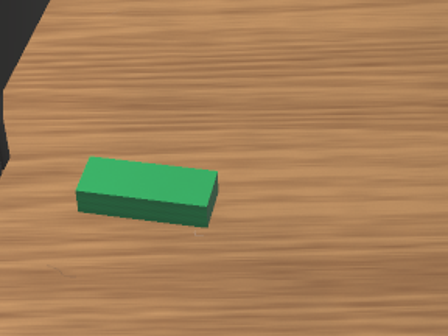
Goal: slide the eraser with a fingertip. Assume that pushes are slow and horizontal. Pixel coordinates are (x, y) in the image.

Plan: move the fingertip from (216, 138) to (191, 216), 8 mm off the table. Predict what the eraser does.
It slides, and turns clockwise by about 50° (seen from above).
